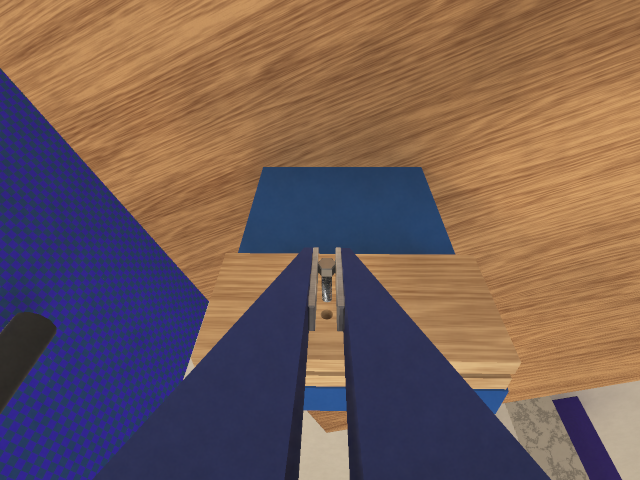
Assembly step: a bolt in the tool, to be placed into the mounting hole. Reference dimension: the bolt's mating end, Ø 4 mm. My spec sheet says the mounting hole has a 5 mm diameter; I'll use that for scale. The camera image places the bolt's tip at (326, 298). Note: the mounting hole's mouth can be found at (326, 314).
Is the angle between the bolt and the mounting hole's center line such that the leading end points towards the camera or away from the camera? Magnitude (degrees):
0°
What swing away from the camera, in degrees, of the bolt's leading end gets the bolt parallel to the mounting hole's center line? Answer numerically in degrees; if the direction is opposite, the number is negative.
0
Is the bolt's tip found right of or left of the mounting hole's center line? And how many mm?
0.0 mm
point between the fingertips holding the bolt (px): (326, 257)
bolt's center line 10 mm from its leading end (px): (326, 280)
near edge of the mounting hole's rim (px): (326, 319)
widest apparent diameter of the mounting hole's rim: 12 px
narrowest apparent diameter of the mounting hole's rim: 10 px
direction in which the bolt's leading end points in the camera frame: [0.02, 0.78, 0.63]
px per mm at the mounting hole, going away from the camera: 2.0
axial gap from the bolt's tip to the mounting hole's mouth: 9.2 mm
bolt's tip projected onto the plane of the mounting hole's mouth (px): (326, 314)
